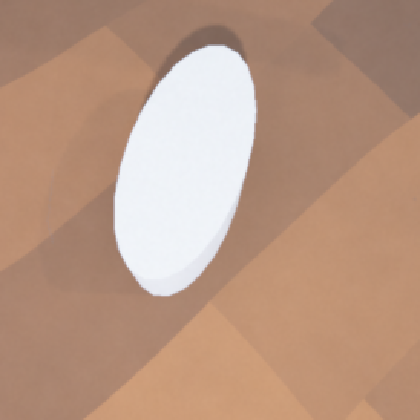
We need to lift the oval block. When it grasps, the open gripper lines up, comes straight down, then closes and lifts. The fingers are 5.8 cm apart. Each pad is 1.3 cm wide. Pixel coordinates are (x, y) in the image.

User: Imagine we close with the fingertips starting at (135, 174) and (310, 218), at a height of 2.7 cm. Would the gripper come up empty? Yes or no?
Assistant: Yes
